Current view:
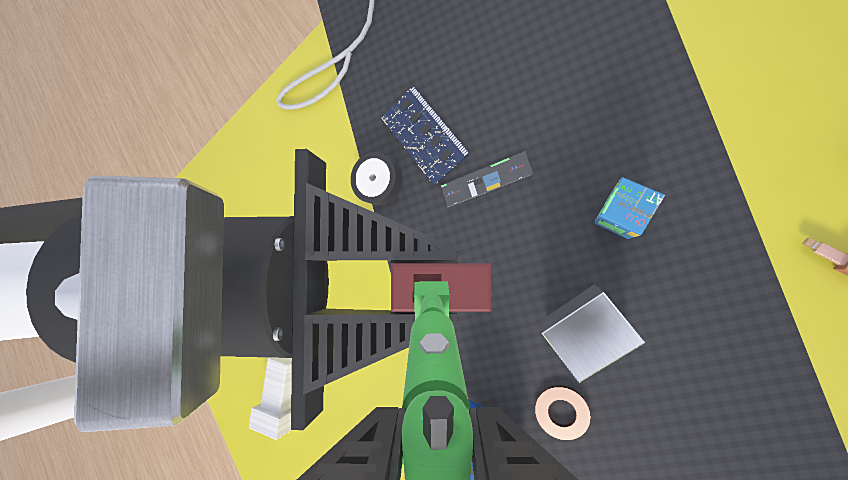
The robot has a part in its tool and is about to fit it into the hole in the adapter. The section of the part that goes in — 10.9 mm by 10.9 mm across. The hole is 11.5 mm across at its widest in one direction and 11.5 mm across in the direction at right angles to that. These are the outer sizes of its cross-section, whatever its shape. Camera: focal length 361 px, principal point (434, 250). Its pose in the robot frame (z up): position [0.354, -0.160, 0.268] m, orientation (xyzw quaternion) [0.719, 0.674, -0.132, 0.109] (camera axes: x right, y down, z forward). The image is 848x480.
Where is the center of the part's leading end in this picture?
(431, 294)
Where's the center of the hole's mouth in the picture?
(427, 288)
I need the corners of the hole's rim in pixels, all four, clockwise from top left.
(412, 273), (441, 273), (441, 302), (412, 302)
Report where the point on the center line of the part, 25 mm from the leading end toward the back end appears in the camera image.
(433, 346)
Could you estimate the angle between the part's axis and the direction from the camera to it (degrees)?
35
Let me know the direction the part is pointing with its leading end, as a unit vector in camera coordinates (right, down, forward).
[-0.03, -0.47, 0.88]
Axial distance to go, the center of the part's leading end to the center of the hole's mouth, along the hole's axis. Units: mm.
Hard to tell when looking along the axis: probably 13 to 29 mm. A side view would help.
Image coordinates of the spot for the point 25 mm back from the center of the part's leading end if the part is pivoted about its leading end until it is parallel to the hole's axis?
(429, 301)
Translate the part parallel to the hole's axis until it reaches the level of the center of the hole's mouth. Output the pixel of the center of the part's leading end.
(432, 290)
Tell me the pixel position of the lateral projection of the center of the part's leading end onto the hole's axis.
(425, 292)
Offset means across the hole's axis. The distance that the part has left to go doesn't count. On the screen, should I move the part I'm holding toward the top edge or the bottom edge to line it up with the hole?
top
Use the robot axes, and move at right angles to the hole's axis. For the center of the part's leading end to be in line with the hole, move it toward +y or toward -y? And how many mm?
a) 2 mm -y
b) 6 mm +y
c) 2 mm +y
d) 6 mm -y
a
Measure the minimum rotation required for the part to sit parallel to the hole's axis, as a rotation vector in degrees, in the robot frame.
[0, -29, 10]
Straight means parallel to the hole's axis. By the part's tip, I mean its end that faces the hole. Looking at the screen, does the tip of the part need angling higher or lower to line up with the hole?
Lower
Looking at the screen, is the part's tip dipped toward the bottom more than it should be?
No
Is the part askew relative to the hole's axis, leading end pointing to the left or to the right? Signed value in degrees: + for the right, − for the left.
-2
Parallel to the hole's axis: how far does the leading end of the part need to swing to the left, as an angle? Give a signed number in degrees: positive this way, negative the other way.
-2
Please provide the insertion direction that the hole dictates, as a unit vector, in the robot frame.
[0.00, -0.33, -0.94]
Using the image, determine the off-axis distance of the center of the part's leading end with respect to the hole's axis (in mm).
2
